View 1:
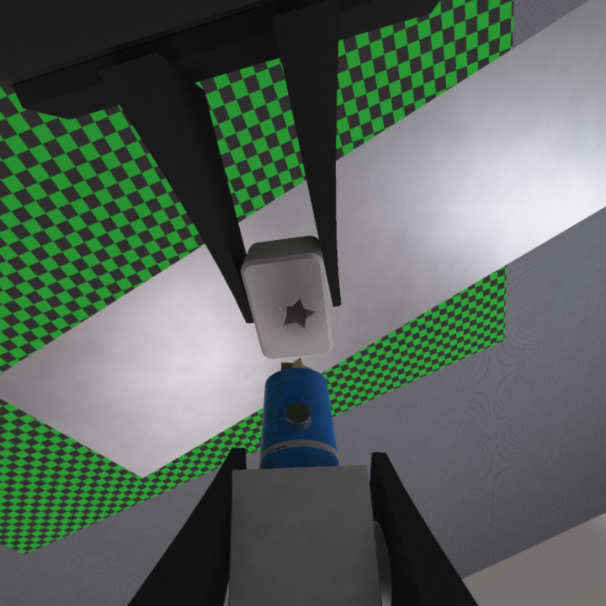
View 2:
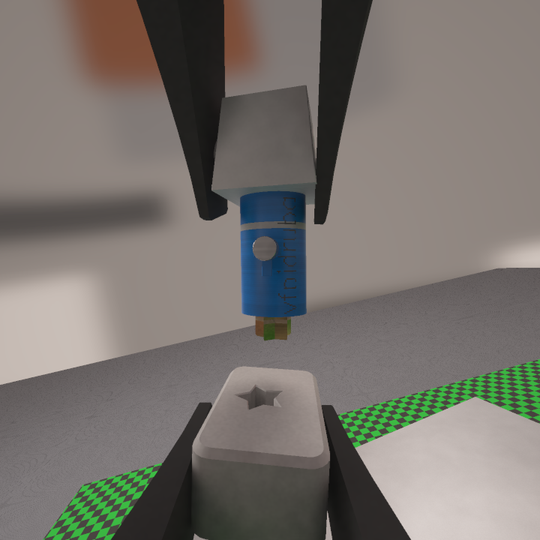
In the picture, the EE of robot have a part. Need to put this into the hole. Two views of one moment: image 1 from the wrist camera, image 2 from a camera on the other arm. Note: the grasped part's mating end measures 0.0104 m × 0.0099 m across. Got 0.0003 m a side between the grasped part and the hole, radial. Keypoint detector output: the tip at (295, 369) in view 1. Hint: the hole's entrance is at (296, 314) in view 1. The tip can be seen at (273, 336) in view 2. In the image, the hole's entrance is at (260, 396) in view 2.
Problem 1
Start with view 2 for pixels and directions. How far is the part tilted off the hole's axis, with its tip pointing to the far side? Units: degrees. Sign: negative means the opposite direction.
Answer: -1.7

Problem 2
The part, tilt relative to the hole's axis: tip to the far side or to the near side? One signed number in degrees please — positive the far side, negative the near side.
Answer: -1.7

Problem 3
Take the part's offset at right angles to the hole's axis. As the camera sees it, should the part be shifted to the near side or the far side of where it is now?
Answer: the near side

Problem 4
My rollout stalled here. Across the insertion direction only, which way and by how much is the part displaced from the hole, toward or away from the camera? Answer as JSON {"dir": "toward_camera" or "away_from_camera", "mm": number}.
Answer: {"dir": "away_from_camera", "mm": 13}

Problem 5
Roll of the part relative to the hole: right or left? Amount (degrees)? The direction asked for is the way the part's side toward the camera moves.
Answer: left, 8.1°

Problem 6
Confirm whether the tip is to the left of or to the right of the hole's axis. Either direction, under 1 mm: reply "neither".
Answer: right

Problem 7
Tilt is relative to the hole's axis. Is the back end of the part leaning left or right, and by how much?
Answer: Left, 2.7°
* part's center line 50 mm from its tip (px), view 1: (302, 563)
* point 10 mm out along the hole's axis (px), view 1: (295, 333)
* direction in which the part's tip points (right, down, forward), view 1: [-0.04, -0.54, 0.84]
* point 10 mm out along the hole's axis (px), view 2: (261, 356)
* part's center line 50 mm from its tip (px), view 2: (272, 158)
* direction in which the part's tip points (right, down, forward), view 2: [0.01, 1.00, 0.03]
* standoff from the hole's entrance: 11 mm
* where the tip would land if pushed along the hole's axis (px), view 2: (272, 374)
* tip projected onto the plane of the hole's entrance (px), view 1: (296, 346)

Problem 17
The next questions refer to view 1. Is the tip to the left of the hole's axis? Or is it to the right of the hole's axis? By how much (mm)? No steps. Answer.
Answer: 0 mm

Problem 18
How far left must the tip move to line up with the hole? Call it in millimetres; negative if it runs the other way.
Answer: 0
